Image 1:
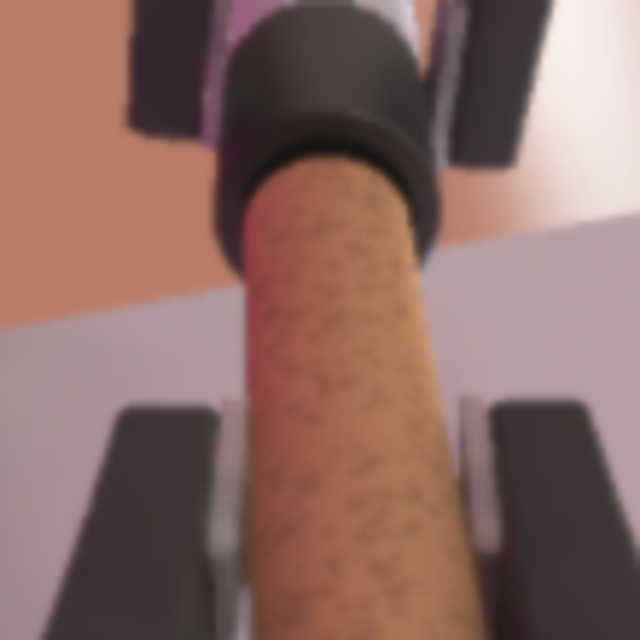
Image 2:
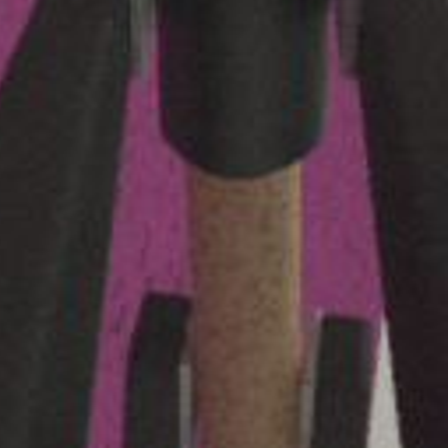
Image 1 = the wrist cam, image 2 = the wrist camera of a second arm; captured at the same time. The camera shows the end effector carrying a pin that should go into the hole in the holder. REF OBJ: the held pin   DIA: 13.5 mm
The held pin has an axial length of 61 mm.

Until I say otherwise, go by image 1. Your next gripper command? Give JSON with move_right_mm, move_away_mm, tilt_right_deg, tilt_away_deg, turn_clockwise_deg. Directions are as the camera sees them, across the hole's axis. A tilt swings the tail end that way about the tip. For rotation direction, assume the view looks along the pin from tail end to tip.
{"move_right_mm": 0.2, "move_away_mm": -0.1, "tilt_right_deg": -2, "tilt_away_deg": 0, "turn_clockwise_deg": 0}
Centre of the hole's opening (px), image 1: [327, 215]
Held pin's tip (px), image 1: [326, 234]
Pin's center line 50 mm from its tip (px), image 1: [363, 618]
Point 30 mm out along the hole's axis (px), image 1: [334, 406]
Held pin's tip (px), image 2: [241, 139]
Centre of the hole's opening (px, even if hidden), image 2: [242, 118]
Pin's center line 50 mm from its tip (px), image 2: [250, 436]
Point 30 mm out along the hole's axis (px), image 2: [241, 309]
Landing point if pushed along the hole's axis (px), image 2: [241, 117]
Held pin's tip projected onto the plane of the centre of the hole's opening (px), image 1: [325, 217]
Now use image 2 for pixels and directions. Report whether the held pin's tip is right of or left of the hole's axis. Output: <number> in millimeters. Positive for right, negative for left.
-0.2
